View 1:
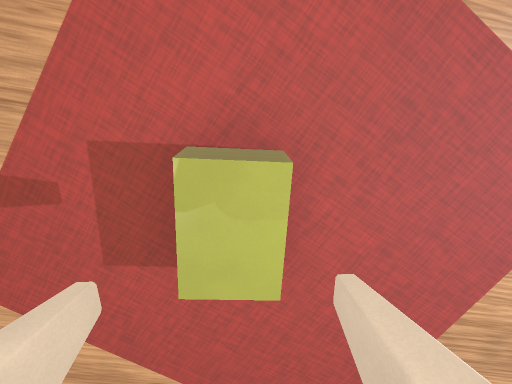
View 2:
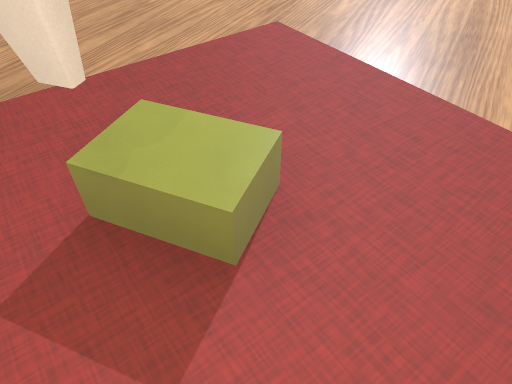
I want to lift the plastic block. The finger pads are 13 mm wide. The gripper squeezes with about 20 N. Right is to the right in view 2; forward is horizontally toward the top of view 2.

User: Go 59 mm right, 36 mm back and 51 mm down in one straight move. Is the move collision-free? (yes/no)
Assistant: yes
